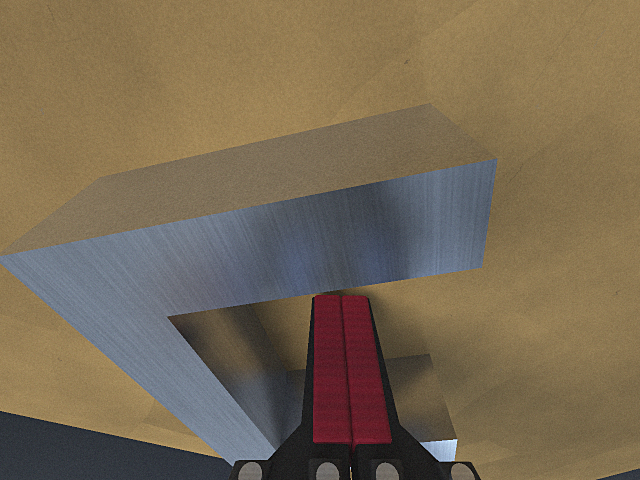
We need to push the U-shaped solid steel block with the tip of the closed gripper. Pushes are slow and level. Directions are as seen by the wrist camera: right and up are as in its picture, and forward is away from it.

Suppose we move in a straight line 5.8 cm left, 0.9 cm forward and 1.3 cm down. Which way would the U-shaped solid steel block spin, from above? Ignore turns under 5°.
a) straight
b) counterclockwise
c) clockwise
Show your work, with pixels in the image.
The push goes from (339, 311) to (183, 338).
In the image, it goes mostly left.
The center of mass is at (279, 349). Projected to the push's height, it's at (282, 322).
The push's line passes through the center of mass.
Pushing left, through the center of mass, slides it with almost no turn.
Answer: a
